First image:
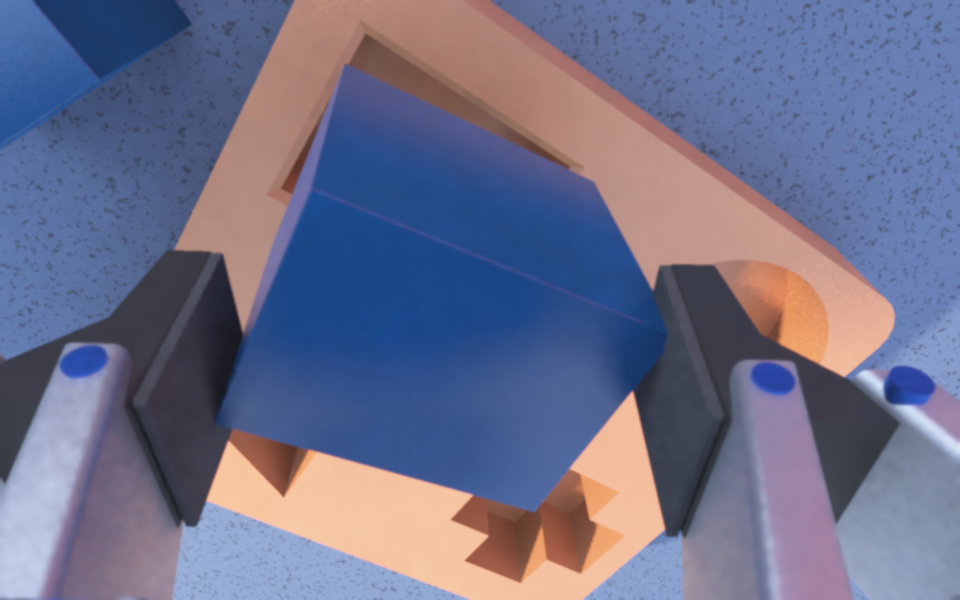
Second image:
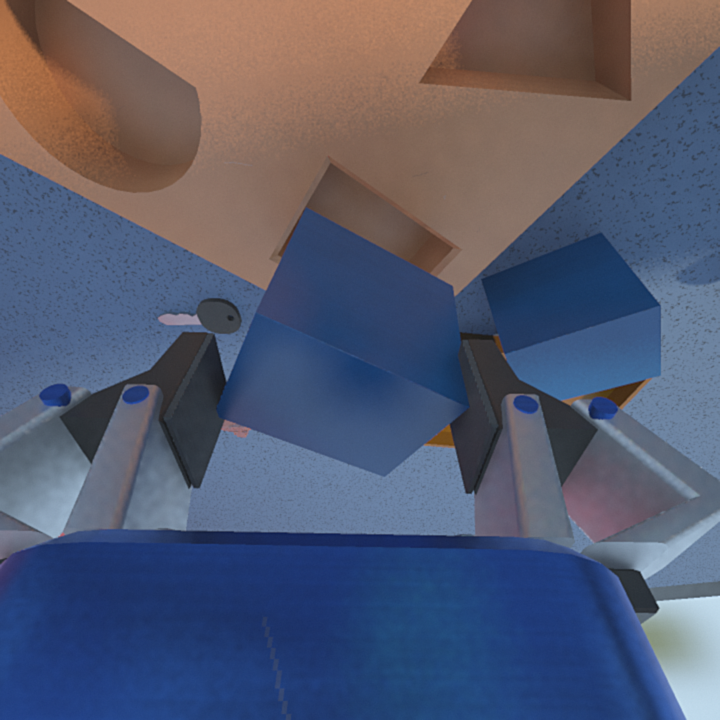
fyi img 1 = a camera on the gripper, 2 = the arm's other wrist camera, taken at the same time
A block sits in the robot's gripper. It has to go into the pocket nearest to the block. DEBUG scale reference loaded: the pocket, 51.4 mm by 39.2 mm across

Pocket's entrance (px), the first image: x=425, y=181
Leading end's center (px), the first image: x=432, y=212
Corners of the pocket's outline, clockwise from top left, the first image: x=364, y=35, x=572, y=170, x=473, y=298, x=278, y=192
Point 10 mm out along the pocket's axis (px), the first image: x=423, y=199
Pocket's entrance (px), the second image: x=363, y=254
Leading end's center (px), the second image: x=354, y=294
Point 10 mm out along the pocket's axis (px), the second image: x=362, y=269
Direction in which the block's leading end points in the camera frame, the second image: [0.10, -0.69, 0.72]
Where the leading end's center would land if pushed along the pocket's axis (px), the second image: x=357, y=259
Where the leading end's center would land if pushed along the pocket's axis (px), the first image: x=434, y=171

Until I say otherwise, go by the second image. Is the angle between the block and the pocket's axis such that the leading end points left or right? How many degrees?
3.3° right

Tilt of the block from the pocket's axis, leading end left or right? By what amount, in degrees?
3.3° right

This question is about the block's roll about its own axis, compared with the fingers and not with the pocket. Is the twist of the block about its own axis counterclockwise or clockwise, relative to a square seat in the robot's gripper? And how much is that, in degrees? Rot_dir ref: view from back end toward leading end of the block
25.7° clockwise

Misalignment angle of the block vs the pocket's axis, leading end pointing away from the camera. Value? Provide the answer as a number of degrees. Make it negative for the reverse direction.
+1.7

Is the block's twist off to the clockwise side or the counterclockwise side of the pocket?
counterclockwise

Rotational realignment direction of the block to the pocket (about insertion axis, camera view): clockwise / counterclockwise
clockwise

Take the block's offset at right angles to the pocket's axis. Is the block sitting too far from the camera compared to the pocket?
Yes

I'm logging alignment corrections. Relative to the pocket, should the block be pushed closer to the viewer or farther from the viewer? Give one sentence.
It should be pushed closer to the viewer.

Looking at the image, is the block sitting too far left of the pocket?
Yes

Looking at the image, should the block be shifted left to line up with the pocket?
No

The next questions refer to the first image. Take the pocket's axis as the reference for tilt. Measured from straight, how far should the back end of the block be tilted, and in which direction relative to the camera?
1.6°, toward the camera

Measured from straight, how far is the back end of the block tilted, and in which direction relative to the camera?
1.6°, away from the camera

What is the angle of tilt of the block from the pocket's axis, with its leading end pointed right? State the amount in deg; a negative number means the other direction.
-3.4

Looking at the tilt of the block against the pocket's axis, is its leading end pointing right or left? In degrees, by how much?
3.4° left

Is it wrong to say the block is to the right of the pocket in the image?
No
